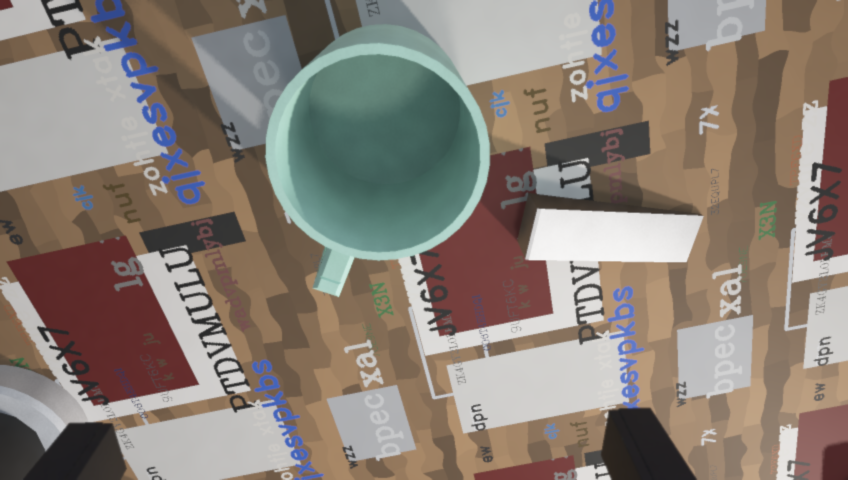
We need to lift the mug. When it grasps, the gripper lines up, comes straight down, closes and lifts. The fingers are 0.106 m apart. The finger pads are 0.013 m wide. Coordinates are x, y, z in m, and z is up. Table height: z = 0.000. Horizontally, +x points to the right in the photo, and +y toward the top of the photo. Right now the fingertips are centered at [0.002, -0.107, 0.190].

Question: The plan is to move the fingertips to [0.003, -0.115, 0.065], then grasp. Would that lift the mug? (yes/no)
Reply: yes
